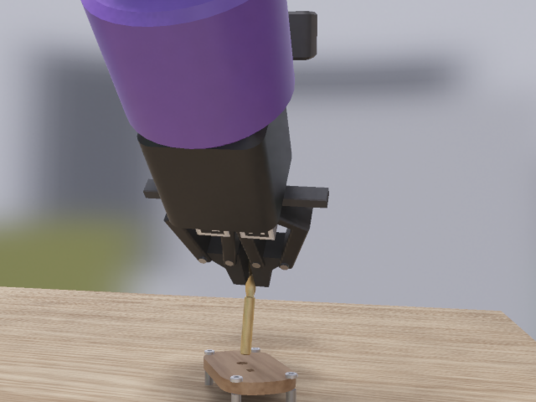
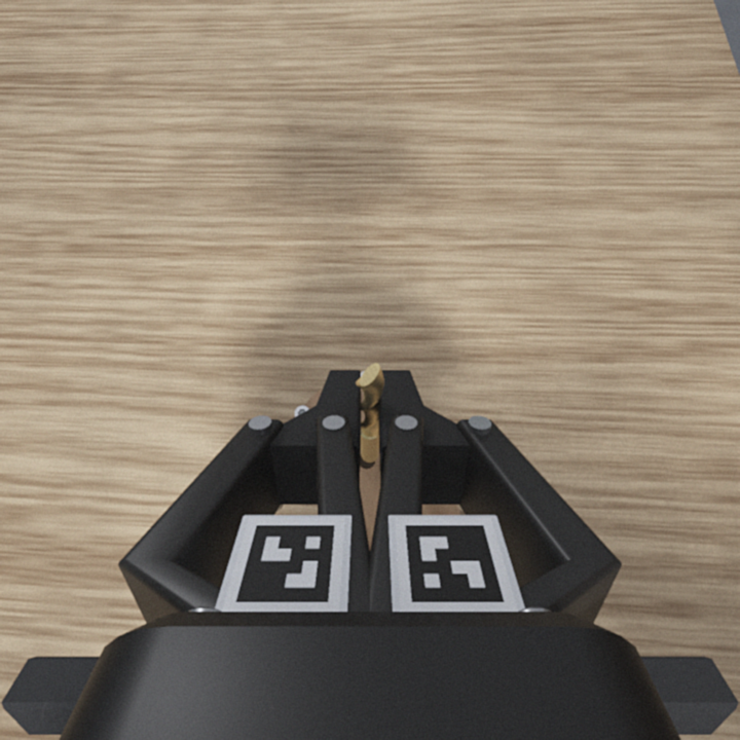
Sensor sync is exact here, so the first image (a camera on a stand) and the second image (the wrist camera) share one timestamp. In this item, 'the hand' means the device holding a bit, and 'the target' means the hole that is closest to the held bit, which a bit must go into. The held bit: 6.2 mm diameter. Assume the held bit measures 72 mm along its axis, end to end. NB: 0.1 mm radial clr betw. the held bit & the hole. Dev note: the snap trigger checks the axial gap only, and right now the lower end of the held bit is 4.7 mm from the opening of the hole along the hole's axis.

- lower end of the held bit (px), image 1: [245, 354]
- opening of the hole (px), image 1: [242, 363]
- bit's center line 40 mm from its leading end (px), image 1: [251, 282]
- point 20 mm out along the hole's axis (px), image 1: [242, 327]
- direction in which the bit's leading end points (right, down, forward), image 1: [-0.08, 0.99, -0.11]
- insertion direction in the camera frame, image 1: [-0.02, 1.00, -0.06]
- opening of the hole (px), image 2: [366, 460]
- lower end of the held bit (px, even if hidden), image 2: [369, 454]
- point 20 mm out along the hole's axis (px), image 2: [363, 450]
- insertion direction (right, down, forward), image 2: [0.05, 0.35, 0.93]
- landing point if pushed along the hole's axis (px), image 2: [370, 456]
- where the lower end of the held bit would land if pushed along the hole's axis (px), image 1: [245, 362]

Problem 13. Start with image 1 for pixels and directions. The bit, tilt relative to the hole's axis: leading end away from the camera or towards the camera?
towards

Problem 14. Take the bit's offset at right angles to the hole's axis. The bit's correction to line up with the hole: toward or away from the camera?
Toward

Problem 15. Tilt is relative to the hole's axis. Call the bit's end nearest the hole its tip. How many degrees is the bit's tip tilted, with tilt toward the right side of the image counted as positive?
-4°

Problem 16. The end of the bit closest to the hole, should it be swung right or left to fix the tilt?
It should be swung right.

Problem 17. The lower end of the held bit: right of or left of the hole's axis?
right

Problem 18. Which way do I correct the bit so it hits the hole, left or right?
left

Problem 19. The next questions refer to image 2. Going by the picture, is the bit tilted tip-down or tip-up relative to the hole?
tip-down

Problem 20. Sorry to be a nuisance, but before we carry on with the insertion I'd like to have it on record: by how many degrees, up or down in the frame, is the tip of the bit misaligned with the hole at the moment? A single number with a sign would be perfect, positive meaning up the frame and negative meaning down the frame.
-4°
